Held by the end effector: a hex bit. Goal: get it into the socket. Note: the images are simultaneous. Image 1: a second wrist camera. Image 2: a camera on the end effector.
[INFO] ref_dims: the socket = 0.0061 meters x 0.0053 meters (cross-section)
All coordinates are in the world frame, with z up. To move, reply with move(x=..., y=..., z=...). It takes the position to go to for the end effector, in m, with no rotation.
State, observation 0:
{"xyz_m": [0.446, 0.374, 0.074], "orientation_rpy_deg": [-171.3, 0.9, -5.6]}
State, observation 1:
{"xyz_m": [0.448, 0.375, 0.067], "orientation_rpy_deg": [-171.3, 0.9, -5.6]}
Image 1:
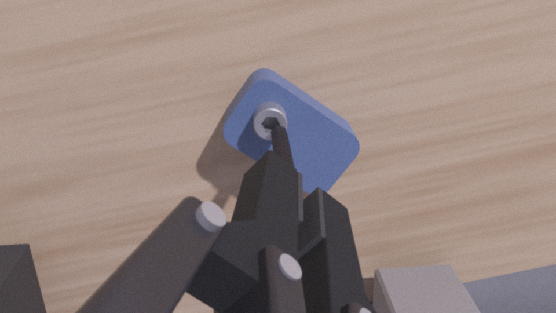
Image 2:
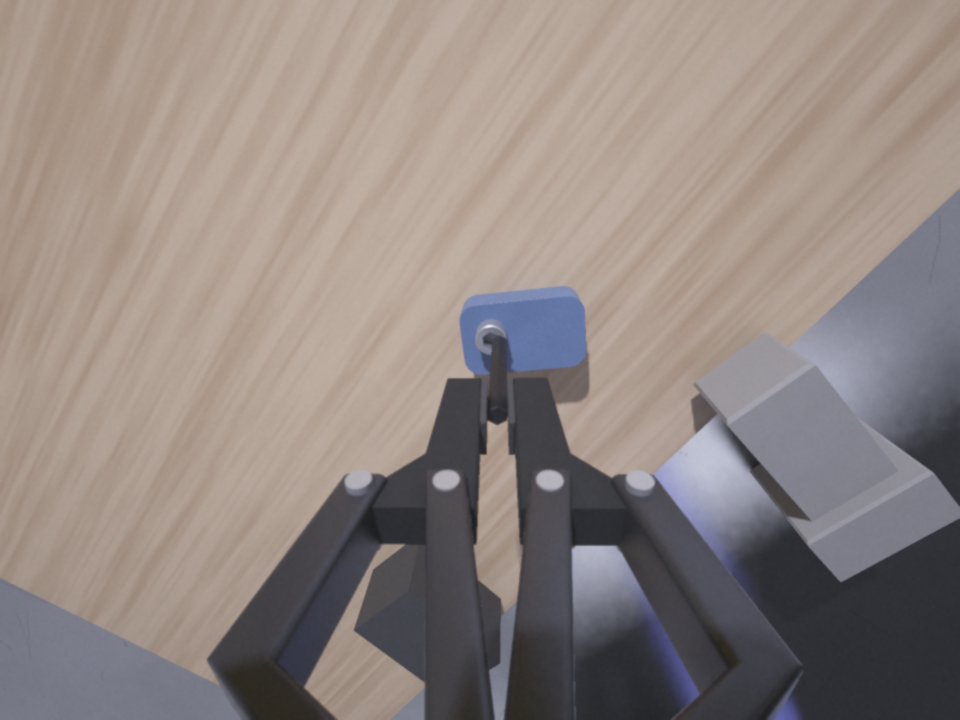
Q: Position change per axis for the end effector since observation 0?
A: [0.002, 0.001, -0.007]
